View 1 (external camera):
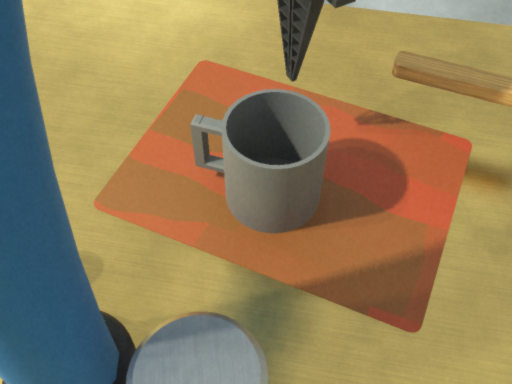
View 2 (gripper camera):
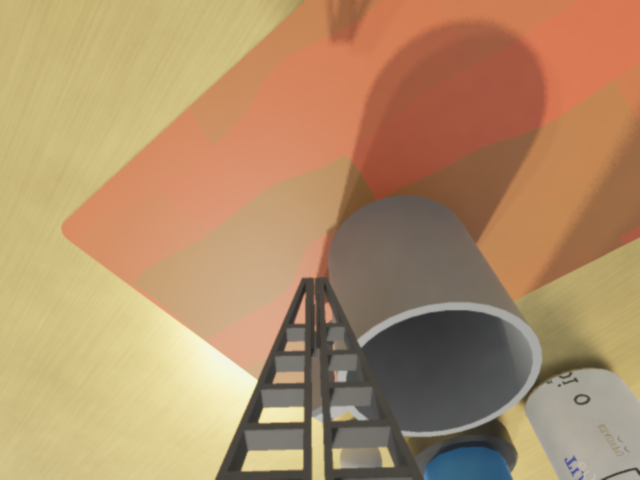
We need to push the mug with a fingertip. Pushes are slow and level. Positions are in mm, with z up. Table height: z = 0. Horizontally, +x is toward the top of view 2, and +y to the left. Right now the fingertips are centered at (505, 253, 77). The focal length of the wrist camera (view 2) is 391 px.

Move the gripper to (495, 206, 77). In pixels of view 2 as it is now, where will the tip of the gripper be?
(435, 301)

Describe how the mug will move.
It slides, and turns clockwise by about 20° (seen from above).
